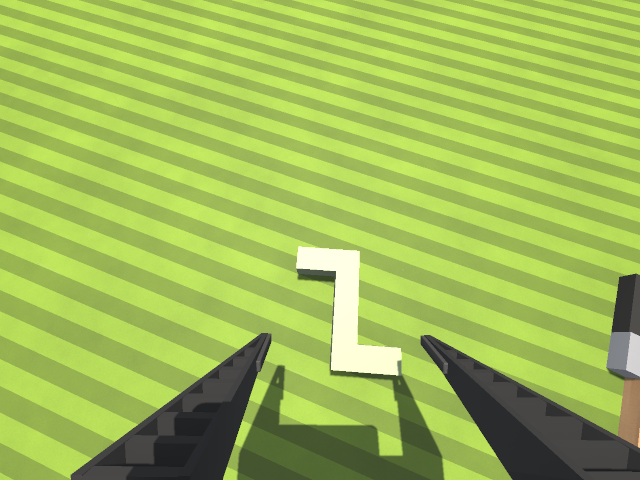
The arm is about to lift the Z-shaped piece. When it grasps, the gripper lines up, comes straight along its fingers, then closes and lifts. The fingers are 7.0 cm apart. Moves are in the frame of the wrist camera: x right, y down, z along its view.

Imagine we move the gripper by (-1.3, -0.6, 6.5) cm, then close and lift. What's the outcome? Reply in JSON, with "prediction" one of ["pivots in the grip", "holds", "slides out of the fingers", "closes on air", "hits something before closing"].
{"prediction": "holds"}
